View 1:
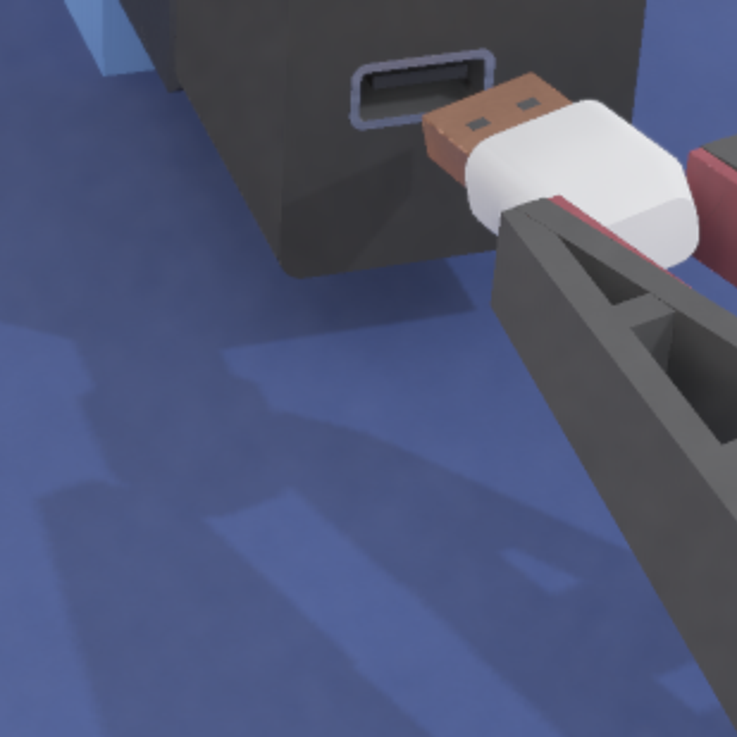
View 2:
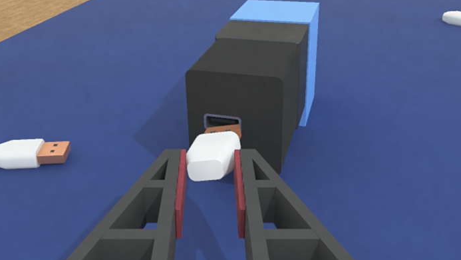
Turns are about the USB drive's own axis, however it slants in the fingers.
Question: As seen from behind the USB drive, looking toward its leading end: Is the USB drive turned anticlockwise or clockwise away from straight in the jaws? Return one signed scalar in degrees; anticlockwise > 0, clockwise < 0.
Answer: 11
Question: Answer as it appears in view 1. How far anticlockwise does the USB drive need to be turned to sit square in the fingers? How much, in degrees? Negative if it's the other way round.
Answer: -11
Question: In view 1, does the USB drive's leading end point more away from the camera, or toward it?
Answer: Away
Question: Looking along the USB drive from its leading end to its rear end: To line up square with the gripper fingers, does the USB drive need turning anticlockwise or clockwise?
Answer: Anticlockwise
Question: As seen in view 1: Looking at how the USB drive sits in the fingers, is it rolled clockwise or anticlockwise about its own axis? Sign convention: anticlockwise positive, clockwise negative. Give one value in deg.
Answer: 11
